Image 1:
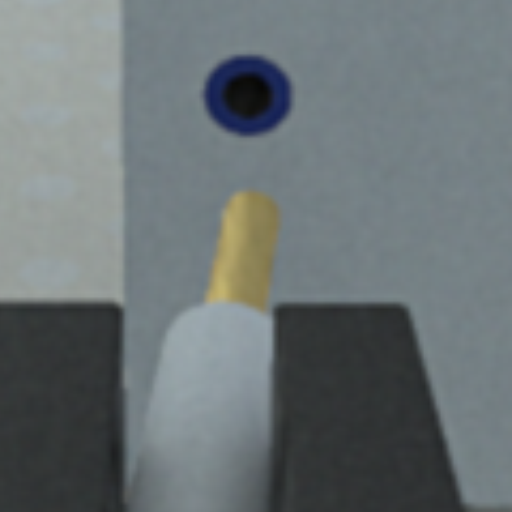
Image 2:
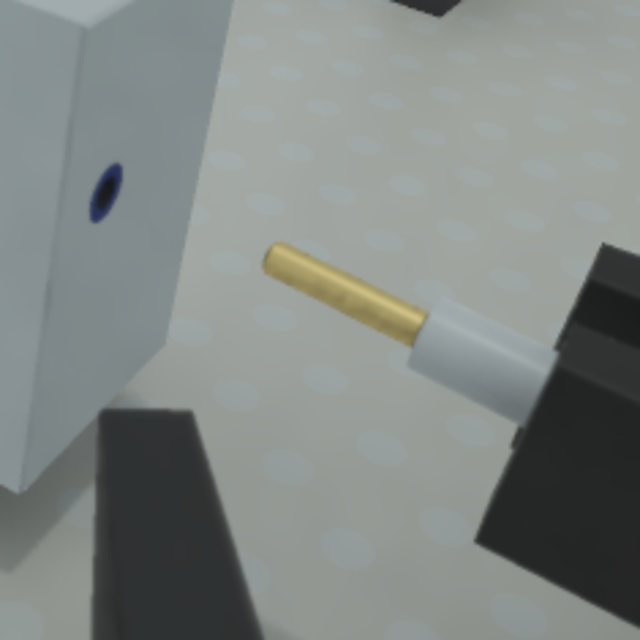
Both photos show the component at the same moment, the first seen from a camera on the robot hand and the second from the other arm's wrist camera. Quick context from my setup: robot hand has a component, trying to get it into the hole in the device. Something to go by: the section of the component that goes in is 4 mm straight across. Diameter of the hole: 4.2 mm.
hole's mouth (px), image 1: (248, 95)
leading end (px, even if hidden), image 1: (253, 210)
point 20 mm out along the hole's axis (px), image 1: (237, 213)
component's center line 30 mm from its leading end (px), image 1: (205, 475)
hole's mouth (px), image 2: (106, 193)
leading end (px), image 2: (268, 255)
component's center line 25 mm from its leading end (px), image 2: (492, 366)
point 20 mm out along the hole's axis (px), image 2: (268, 261)
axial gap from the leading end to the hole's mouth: 20 mm
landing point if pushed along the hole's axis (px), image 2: (110, 189)
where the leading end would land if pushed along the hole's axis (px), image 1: (261, 96)
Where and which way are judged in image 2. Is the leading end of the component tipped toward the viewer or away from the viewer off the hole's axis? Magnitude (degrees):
away, 1 deg
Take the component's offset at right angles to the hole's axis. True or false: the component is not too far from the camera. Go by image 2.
False
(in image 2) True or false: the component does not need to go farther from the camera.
True
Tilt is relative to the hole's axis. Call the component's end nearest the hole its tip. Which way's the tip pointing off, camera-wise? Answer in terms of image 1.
Toward the camera.
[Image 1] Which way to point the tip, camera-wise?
Away from the camera.
